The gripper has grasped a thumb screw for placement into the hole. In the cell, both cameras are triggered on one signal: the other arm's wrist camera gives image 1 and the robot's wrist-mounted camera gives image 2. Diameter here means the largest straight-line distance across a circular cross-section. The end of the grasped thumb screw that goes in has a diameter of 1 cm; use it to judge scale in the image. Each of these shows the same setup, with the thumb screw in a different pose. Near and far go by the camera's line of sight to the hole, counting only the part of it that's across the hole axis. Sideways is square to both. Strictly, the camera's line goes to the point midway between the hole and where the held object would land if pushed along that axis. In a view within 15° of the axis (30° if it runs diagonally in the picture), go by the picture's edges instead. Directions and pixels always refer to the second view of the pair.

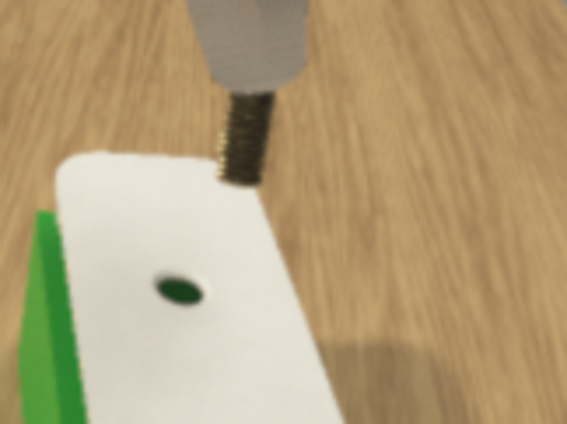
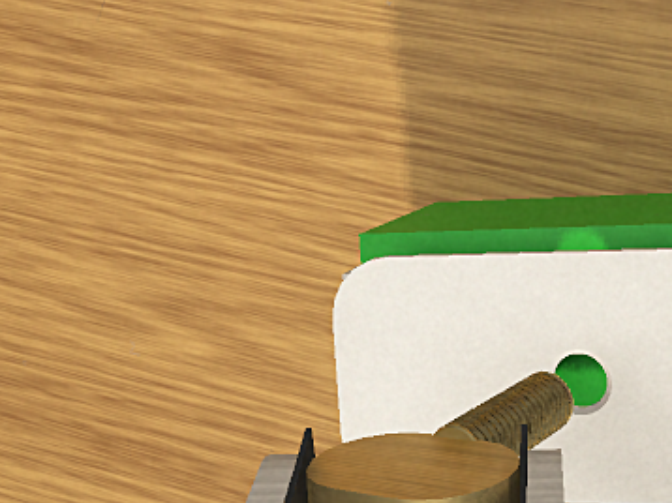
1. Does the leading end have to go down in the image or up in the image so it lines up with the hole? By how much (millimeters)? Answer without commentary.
down, 6 mm
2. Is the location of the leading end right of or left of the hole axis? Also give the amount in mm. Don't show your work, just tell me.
right, 1 mm
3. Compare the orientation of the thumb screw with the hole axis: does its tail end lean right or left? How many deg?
left, 15°
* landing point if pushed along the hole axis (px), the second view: (582, 352)

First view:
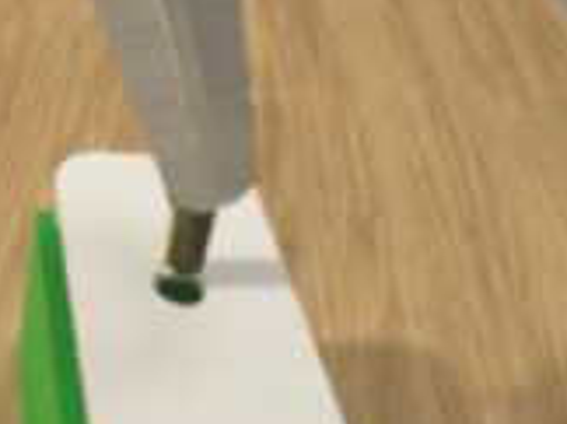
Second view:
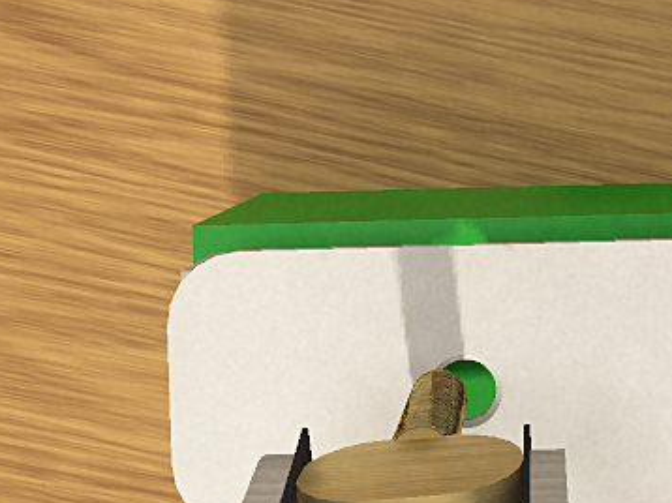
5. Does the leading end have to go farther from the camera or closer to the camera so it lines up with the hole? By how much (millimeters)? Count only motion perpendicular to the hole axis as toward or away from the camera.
closer, 1 mm
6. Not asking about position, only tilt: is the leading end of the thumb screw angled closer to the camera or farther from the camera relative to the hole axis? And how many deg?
0°
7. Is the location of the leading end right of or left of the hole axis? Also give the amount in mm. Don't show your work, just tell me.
left, 4 mm
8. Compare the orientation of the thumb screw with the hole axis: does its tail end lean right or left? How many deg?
0°
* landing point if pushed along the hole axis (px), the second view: (440, 392)

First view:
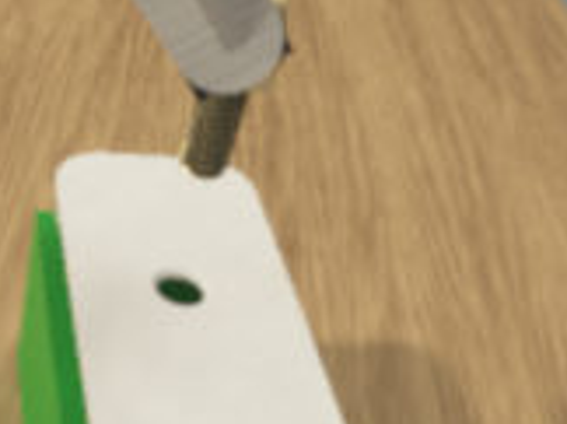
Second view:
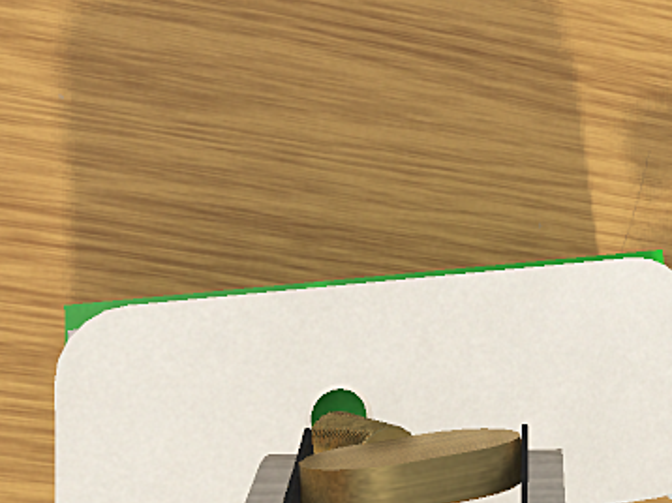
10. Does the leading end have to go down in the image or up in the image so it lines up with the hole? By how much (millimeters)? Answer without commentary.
up, 1 mm
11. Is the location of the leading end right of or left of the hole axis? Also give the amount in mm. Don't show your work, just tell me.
left, 2 mm
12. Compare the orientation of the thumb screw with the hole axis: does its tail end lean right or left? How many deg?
right, 13°
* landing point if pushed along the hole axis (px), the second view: (328, 424)

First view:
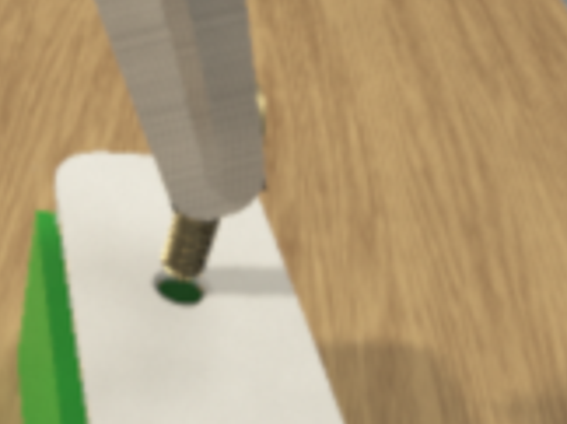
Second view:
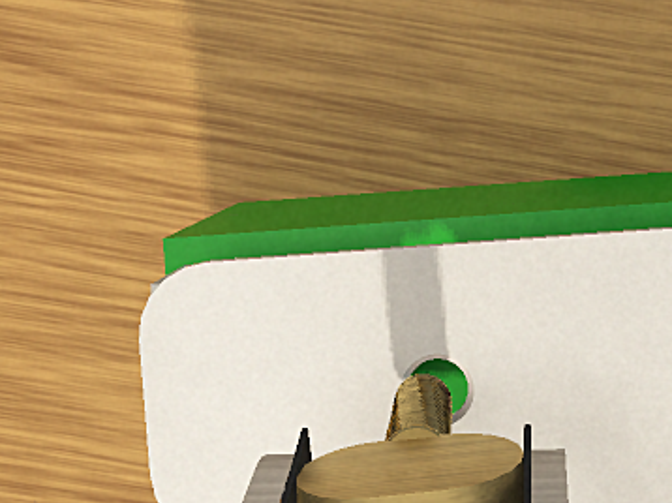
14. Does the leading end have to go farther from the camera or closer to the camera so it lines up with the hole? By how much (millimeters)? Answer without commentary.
closer, 1 mm
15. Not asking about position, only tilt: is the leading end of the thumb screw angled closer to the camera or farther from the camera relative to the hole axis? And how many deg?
farther, 3°
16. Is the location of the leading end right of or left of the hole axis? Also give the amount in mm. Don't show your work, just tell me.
left, 2 mm
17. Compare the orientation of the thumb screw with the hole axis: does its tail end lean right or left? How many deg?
right, 3°
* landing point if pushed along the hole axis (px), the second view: (425, 393)

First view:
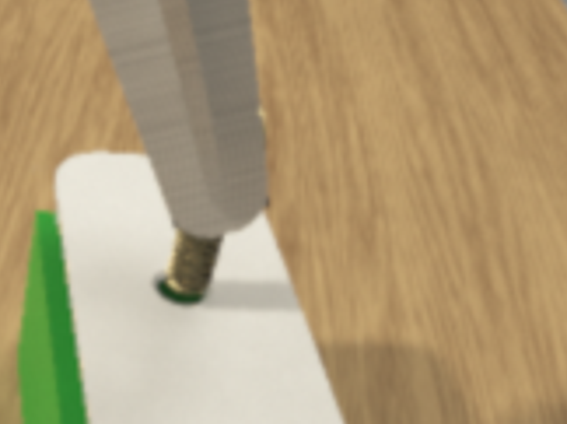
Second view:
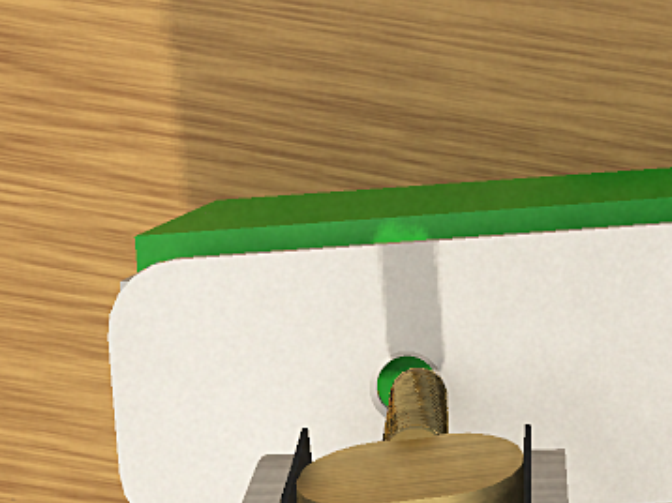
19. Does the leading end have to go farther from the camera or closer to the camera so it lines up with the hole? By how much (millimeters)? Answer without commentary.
farther, 1 mm
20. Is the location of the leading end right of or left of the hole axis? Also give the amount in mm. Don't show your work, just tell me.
right, 2 mm
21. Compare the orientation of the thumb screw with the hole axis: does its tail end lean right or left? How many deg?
right, 5°
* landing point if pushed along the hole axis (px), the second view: (421, 386)
